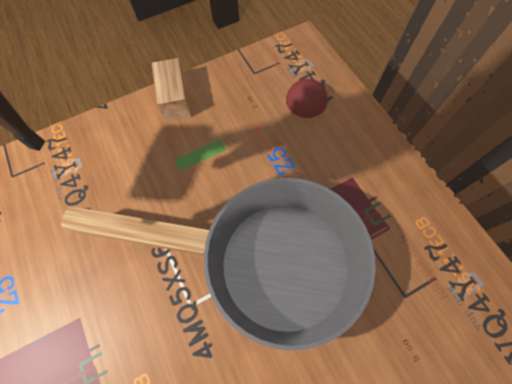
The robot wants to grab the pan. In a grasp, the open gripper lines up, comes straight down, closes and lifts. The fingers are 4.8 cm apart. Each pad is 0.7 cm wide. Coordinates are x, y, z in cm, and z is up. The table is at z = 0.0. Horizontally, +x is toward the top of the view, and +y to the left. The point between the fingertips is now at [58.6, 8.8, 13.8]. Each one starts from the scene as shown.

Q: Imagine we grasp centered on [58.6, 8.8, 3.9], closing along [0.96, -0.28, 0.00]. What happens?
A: It swings in the fingers, since they grip too far from its center of mass.

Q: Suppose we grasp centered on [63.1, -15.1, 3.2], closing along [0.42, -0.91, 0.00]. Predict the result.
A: A finger hits the pan on the way in.
